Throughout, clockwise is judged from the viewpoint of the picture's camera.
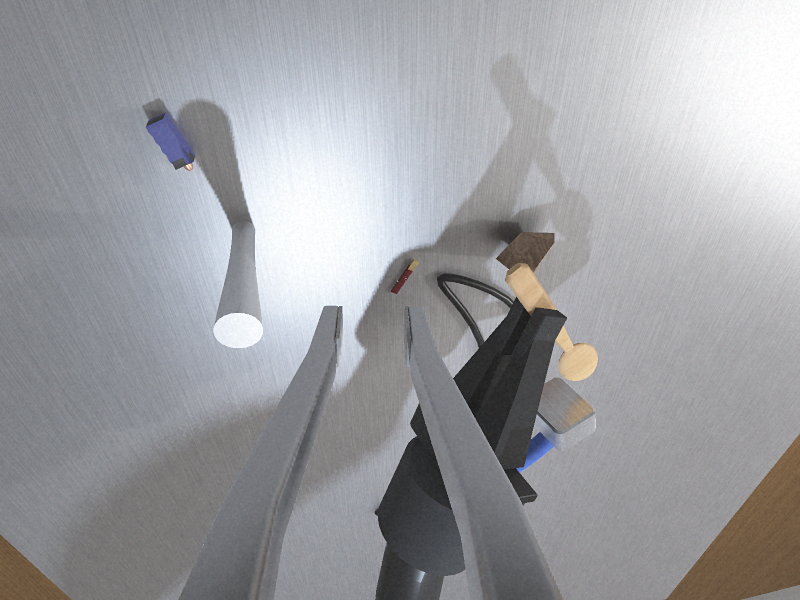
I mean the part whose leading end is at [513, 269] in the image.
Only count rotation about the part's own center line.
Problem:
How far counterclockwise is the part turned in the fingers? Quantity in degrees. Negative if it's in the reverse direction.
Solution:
-7
